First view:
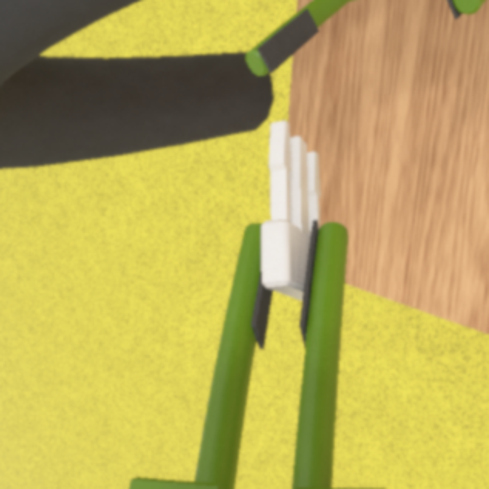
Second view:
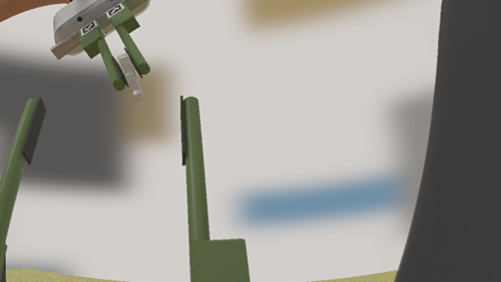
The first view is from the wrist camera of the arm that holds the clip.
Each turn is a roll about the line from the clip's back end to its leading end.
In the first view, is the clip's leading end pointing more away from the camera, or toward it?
away

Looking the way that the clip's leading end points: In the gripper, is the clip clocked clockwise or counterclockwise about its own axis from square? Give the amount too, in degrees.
counterclockwise, 12°

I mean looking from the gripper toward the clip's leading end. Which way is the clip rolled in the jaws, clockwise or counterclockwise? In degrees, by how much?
counterclockwise, 12°

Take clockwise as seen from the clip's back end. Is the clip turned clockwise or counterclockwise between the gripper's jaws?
counterclockwise
